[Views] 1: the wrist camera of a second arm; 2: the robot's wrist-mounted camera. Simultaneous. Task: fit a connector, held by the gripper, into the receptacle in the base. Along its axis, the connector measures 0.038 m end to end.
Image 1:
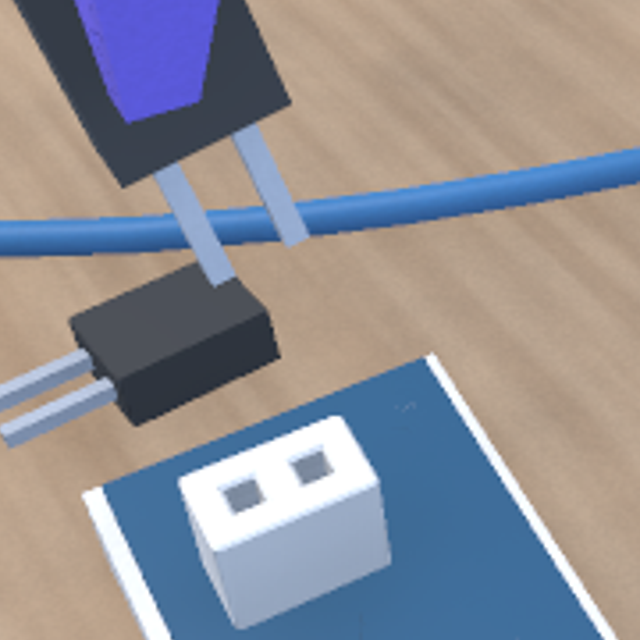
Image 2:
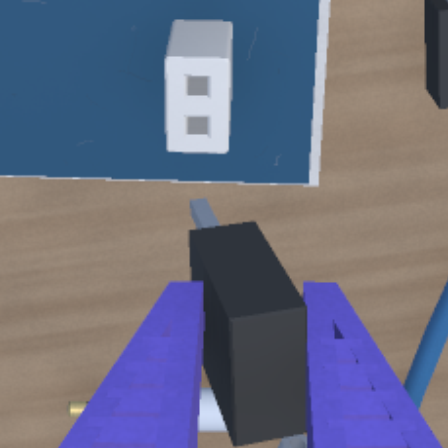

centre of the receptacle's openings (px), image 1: [278, 479]
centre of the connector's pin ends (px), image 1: [258, 256]
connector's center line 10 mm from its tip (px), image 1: [217, 174]
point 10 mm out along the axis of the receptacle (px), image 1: [265, 423]
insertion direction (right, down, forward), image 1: [-0.06, 0.64, 0.76]
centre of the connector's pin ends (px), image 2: [199, 230]
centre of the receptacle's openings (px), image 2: [197, 107]
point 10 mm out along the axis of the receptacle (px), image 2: [193, 135]
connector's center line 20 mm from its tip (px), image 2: [232, 299]
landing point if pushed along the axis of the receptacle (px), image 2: [210, 124]
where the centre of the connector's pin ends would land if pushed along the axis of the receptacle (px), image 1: [299, 452]
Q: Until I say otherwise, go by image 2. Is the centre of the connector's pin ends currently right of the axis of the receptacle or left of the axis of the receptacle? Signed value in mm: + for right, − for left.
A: +2.7
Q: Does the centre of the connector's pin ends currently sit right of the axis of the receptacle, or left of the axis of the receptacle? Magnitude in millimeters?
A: 2.7 mm right
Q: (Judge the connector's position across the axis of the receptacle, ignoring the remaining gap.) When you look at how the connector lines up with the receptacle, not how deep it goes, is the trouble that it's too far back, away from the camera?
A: Yes
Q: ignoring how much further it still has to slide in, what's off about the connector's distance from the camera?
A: it's too far
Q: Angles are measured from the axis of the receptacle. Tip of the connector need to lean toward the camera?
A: Yes
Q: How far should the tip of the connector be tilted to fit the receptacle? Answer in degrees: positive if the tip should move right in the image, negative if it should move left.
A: +15°
